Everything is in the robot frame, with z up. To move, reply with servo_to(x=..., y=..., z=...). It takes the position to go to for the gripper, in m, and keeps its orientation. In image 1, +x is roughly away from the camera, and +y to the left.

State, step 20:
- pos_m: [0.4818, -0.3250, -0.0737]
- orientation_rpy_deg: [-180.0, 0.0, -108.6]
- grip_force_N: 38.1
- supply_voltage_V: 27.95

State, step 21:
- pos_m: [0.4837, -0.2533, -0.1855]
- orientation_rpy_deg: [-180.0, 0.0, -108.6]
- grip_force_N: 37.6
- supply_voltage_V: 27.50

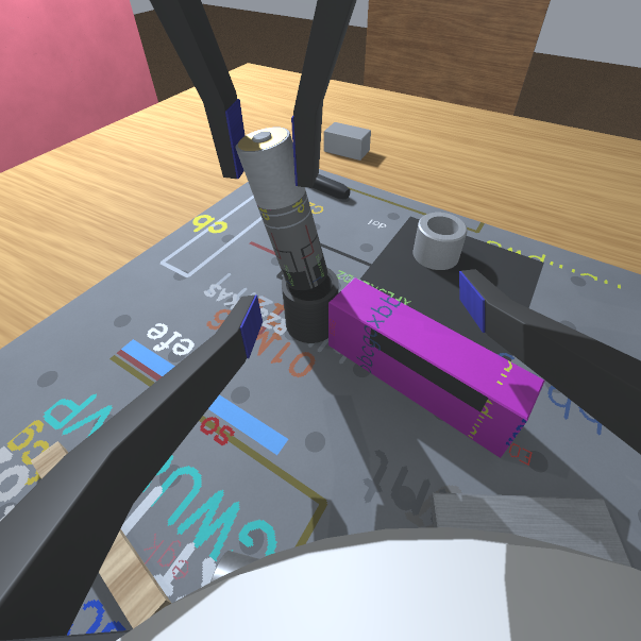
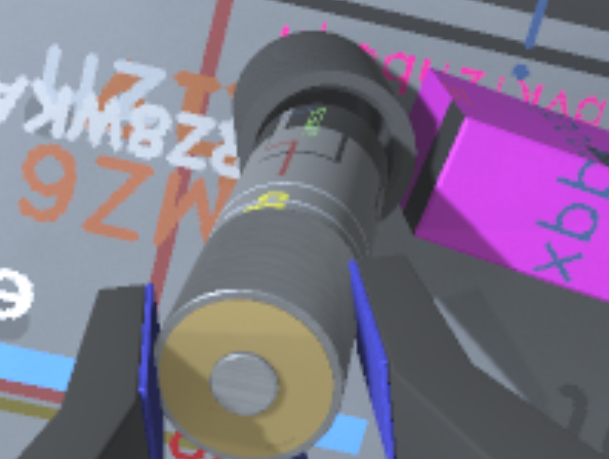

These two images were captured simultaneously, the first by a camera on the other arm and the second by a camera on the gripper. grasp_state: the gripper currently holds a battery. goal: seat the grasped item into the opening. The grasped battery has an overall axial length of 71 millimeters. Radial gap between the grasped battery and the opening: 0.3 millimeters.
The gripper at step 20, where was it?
[0.4818, -0.3250, -0.0737]
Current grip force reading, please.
37.6 N
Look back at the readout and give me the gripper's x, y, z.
[0.4837, -0.2533, -0.1855]
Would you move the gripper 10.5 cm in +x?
servo_to(x=0.5887, y=-0.2533, z=-0.1855)
